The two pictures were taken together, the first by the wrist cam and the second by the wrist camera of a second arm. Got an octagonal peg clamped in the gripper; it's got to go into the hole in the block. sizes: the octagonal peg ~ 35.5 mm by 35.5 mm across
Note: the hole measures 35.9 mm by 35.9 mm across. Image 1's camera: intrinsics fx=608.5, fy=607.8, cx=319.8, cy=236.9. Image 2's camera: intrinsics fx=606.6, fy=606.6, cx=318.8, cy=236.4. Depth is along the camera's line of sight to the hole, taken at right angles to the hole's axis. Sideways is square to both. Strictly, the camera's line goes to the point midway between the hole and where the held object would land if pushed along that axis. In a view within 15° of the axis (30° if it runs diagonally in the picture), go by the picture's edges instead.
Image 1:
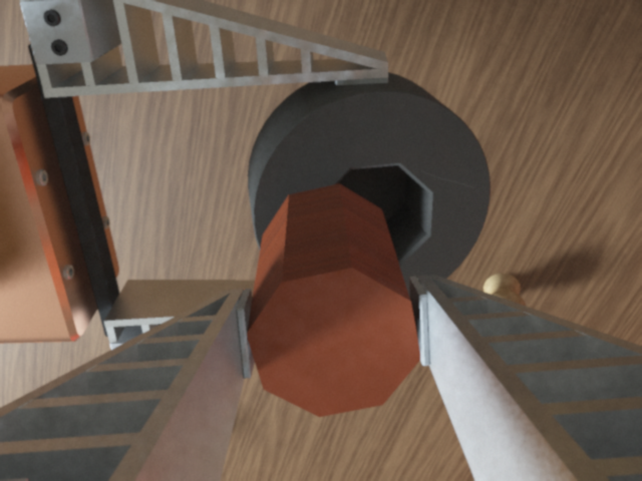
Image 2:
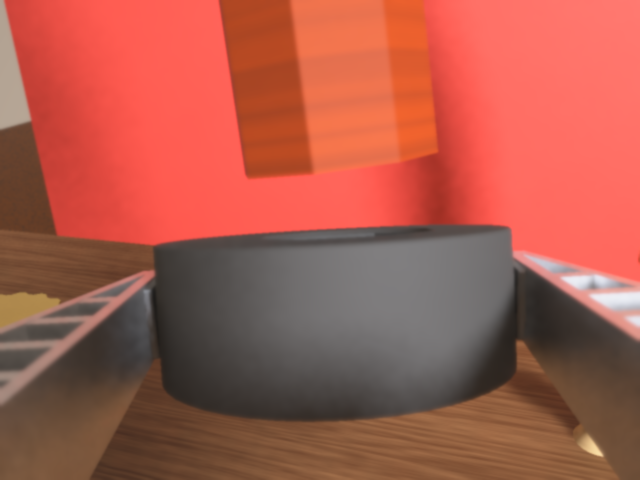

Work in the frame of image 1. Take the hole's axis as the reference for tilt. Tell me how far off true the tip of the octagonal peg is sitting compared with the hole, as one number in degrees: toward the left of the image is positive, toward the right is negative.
-6°
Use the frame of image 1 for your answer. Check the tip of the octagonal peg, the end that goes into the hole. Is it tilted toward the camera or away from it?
Away from it
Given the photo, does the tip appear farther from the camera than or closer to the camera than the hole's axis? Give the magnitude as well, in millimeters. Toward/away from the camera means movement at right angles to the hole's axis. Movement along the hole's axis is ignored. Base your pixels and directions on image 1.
closer, 7.4 mm
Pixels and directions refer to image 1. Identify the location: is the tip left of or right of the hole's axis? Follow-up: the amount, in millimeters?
left, 16.4 mm
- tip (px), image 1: (327, 244)
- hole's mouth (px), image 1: (374, 220)
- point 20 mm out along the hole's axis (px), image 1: (391, 250)
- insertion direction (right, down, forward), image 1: [-0.16, -0.46, 0.88]
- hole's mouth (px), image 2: (345, 233)
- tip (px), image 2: (337, 163)
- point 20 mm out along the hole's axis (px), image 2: (341, 144)
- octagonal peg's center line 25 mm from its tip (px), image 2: (320, 30)
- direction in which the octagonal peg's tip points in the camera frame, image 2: [0.13, 0.98, 0.18]
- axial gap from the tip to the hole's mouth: 14.4 mm
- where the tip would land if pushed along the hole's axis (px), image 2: (341, 237)
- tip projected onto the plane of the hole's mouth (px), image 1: (319, 223)
